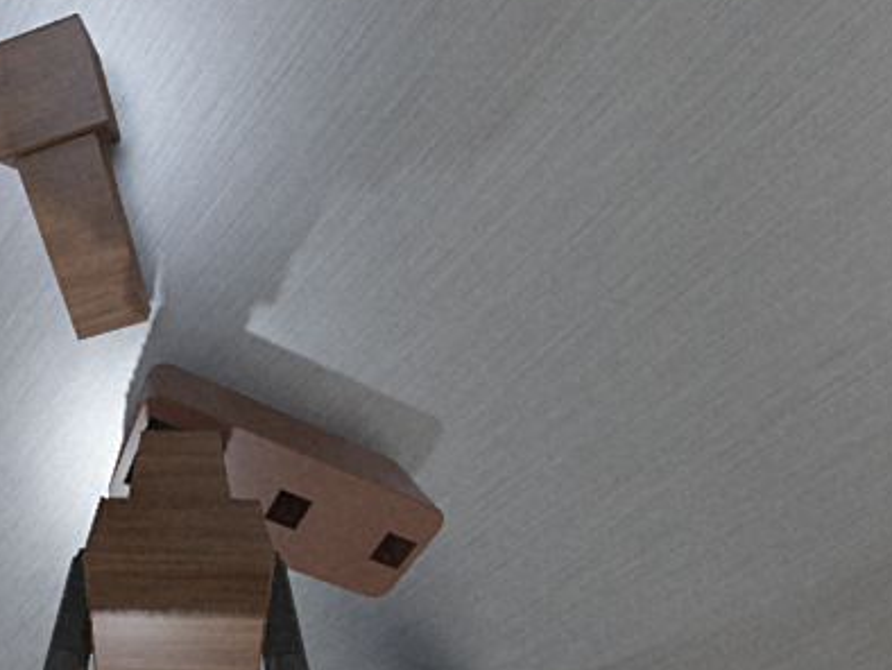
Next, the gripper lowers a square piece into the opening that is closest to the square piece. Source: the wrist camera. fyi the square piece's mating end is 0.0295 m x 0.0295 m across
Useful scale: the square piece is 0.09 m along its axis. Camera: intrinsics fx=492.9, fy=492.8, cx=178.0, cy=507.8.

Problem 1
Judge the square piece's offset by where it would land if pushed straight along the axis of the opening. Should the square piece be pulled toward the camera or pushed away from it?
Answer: pushed
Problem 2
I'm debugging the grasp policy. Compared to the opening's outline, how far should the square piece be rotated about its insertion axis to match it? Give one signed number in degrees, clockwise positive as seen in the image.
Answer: 22°
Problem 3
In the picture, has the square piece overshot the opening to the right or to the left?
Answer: It has overshot to the right.
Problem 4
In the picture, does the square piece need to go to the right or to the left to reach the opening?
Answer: It needs to go to the left.
